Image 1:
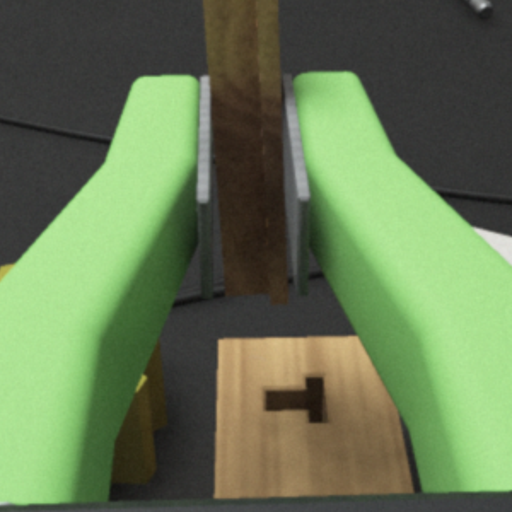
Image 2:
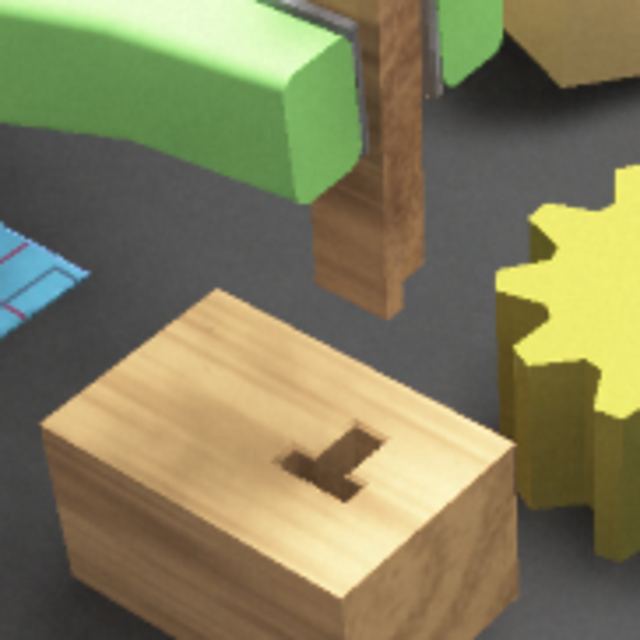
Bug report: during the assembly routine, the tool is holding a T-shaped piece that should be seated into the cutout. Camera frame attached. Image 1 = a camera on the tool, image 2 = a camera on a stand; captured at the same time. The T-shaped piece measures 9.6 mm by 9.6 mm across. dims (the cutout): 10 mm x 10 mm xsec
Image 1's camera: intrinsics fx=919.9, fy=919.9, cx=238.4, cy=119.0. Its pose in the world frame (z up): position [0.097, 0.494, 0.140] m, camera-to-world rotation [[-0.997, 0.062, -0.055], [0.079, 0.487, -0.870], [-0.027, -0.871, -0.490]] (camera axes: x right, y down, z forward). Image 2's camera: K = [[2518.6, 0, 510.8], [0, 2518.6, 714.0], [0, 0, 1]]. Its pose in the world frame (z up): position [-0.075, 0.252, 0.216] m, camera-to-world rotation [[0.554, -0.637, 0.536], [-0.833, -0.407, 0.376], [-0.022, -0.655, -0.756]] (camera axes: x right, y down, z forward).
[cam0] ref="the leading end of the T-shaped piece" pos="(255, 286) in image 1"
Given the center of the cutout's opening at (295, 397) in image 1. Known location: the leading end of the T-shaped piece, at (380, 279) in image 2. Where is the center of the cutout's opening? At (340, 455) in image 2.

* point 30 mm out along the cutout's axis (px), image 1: (296, 253)
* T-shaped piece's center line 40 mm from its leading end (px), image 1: (242, 52)
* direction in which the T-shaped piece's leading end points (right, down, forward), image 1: [0.05, 0.88, 0.47]
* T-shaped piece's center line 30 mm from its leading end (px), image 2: (372, 32)
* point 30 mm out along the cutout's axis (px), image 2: (318, 239)
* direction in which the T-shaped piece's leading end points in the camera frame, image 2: [-0.02, 0.66, 0.75]
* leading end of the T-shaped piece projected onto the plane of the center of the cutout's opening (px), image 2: (392, 433)
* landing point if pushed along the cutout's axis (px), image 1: (258, 388)
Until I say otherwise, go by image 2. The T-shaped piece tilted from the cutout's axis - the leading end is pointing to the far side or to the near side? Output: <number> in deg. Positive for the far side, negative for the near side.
0
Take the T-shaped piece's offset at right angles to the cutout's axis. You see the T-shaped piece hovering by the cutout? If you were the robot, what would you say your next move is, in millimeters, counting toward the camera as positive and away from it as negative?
+3 mm
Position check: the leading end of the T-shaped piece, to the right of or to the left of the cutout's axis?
right
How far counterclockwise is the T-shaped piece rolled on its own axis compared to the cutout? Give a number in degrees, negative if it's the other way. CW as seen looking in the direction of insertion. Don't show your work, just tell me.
1
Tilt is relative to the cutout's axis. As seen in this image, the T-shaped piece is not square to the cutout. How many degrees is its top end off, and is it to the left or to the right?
2 degrees, to the right
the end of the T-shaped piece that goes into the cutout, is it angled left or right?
left
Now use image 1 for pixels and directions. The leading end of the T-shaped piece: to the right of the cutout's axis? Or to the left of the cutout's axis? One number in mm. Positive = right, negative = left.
-6
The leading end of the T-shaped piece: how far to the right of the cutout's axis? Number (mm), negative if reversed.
-6
